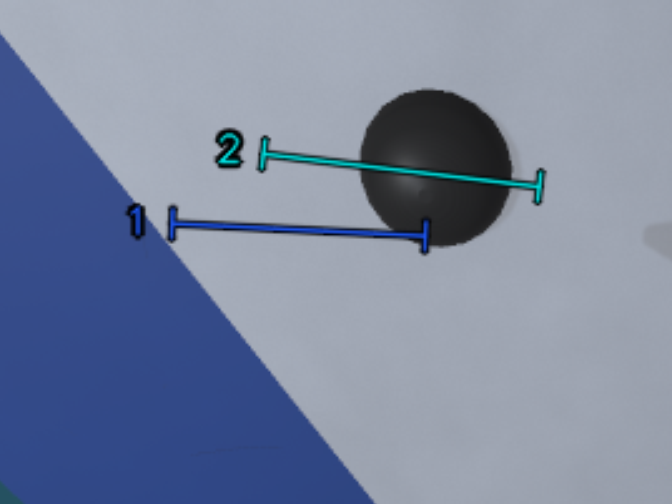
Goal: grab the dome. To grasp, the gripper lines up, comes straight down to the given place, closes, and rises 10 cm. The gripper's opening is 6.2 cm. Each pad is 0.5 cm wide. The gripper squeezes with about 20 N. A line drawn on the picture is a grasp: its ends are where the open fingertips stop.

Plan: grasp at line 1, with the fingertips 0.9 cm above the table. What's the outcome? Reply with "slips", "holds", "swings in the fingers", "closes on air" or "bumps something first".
bumps something first
